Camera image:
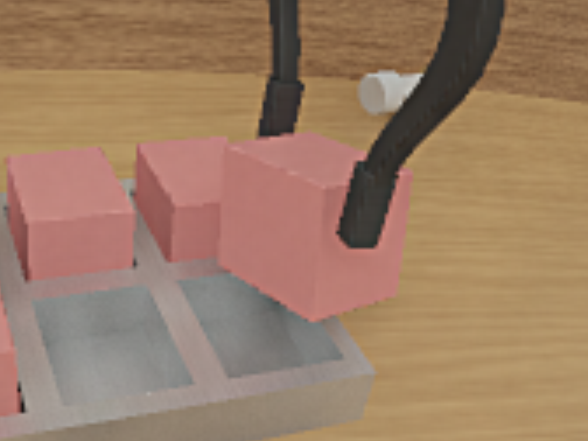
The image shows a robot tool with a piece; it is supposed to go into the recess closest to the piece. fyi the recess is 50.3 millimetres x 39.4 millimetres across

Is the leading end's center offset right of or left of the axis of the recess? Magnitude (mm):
right, 13 mm
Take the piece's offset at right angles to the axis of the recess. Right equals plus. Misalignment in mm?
13 mm
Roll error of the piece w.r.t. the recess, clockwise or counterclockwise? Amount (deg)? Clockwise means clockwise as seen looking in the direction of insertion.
counterclockwise, 14 deg
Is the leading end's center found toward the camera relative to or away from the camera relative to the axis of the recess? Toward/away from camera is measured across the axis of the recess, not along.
away
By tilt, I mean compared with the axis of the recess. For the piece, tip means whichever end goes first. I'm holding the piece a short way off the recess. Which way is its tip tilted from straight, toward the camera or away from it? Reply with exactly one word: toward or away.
toward
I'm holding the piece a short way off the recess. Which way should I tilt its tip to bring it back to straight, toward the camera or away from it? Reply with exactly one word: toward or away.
away
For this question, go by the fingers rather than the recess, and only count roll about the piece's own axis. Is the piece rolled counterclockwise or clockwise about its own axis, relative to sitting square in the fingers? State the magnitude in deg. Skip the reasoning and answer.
counterclockwise, 14 deg
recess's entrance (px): [257, 317]
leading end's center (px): [305, 281]
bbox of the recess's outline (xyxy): [176, 266, 345, 379]
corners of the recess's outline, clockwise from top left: [176, 280], [282, 266], [345, 358], [228, 379]
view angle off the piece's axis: 66 deg
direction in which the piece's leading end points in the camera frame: [0.00, 0.87, 0.49]
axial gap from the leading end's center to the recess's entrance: 12 mm
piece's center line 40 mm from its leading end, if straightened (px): [327, 172]
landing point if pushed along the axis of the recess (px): [299, 311]
